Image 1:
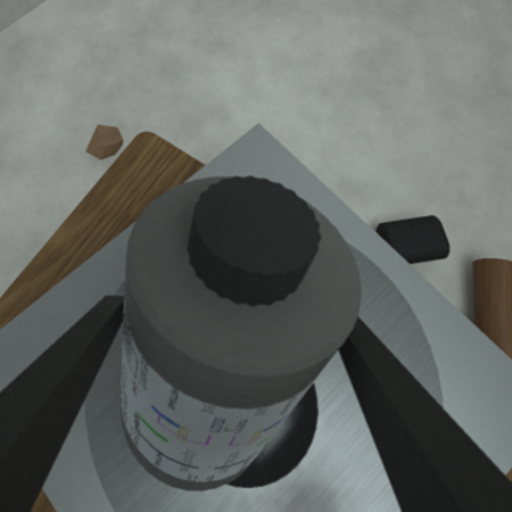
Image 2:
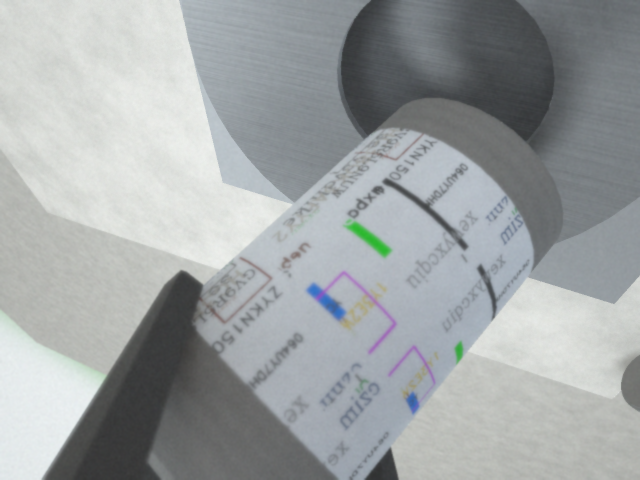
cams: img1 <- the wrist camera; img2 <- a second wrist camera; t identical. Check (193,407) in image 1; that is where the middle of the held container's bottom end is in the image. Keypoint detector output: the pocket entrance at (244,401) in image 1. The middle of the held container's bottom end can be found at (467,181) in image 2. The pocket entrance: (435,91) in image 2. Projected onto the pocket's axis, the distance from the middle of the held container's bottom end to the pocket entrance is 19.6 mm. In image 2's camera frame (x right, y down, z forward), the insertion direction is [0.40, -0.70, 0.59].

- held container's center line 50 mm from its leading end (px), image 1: (213,349)
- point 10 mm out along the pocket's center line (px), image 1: (246,402)
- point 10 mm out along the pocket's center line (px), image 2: (426,109)
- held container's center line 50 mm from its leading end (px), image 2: (349,304)
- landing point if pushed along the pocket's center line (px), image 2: (480,141)
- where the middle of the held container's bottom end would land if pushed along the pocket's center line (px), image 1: (194,404)

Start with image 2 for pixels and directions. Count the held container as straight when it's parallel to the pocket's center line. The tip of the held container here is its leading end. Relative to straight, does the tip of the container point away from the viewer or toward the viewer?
toward

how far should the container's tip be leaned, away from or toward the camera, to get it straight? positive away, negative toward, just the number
+15°

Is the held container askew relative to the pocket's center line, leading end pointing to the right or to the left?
right

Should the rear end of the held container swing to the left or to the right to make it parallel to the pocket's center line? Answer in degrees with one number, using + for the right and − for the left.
19

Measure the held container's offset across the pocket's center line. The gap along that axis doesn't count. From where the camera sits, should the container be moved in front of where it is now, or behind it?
in front

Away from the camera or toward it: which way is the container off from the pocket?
away

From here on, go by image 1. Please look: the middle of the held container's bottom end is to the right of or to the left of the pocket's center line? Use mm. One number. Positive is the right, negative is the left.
-21
